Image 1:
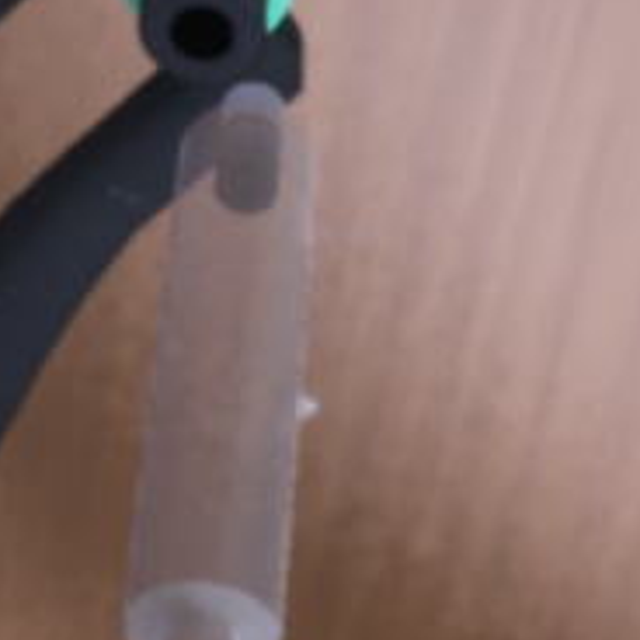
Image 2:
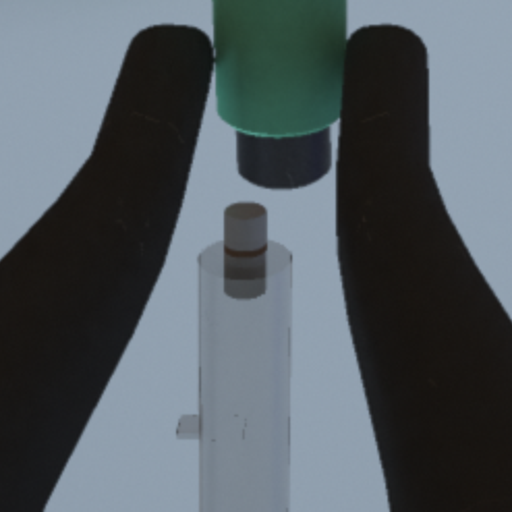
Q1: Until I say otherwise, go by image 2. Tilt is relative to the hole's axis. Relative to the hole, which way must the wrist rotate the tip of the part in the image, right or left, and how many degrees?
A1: Left, 2.1 degrees
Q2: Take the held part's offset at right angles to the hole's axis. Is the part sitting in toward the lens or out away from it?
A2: out
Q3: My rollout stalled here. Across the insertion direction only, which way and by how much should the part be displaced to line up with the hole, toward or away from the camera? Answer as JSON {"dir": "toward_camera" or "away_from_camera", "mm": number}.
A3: {"dir": "toward_camera", "mm": 2}
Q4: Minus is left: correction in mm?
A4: 3 mm
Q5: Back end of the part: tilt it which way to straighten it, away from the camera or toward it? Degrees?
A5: Away from the camera, 4.0°
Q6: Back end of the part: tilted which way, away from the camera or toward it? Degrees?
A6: Toward the camera, 4.0°
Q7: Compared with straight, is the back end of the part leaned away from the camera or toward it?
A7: Toward the camera
